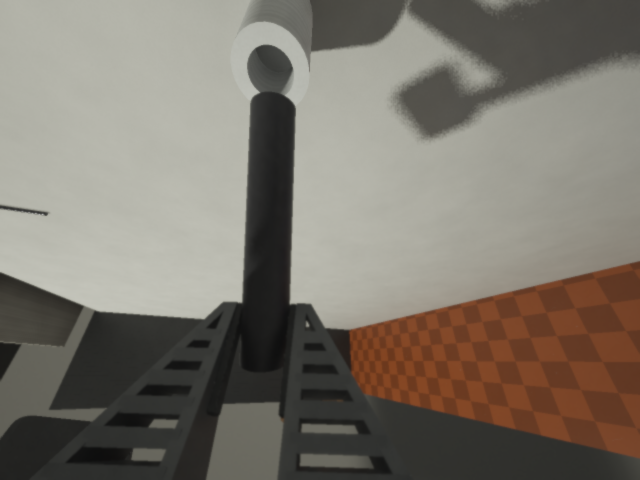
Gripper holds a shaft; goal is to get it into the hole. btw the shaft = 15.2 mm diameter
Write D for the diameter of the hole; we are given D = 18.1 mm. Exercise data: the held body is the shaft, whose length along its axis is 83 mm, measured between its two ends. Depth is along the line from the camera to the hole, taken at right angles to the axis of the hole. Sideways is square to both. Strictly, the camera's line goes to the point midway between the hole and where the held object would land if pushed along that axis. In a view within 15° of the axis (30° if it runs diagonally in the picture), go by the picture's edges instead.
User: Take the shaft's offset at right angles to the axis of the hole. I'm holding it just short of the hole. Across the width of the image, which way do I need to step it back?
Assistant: To the left.

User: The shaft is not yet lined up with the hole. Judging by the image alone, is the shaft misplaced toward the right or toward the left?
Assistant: Toward the right

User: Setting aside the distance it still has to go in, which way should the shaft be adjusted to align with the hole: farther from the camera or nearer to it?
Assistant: Farther

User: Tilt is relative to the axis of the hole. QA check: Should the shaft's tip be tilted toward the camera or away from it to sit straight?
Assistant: The tip should be tilted 23° away from the camera.

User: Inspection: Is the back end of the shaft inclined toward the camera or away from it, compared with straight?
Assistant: The back end is inclined 23° away from the camera.

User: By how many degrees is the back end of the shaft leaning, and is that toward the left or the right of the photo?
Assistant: 8°, toward the right.

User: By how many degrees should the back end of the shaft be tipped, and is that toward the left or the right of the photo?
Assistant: 8°, toward the left.

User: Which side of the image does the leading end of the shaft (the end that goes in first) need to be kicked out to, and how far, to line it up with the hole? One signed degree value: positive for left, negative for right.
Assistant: -8°
